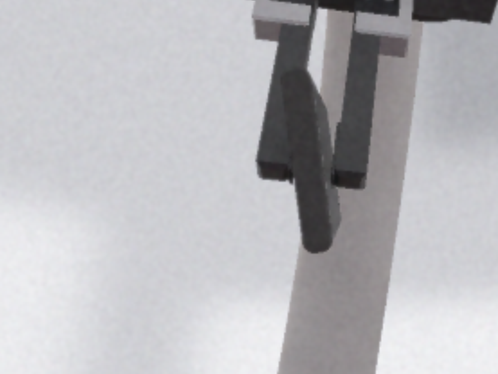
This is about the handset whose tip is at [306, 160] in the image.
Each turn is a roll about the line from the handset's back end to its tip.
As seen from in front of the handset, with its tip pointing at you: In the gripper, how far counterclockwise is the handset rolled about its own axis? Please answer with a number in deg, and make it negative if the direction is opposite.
+13
